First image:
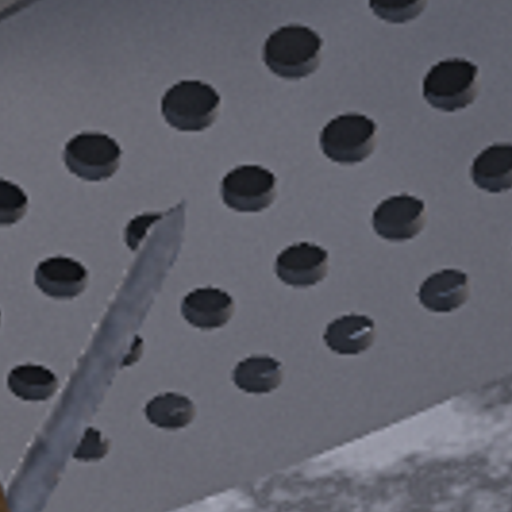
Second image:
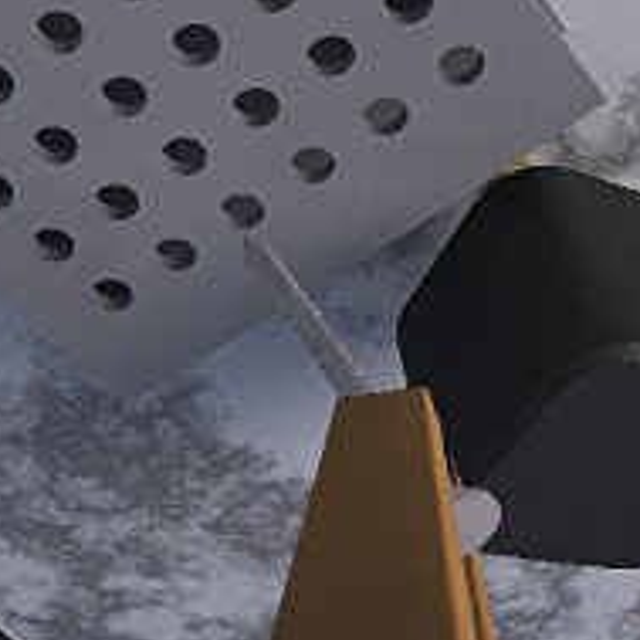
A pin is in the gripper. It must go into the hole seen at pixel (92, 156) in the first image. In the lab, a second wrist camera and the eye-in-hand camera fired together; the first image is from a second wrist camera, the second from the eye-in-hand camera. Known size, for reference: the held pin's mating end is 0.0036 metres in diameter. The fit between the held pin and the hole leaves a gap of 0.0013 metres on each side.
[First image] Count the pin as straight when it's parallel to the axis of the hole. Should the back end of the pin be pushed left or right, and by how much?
Right, 17°

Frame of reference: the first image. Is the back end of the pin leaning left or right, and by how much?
Left, 17°

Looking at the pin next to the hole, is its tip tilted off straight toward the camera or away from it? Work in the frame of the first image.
Its tip is tilted off toward the camera.

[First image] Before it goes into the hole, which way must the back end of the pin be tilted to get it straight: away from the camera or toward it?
The back end must be tilted 9° toward the camera.

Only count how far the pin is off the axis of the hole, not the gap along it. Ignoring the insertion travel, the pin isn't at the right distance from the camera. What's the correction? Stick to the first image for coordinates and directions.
Move it farther from the camera.

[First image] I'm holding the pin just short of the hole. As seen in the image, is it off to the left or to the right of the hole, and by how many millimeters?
To the right, 10 mm

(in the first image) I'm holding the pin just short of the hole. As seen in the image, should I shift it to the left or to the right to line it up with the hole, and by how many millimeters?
To the left, 10 mm
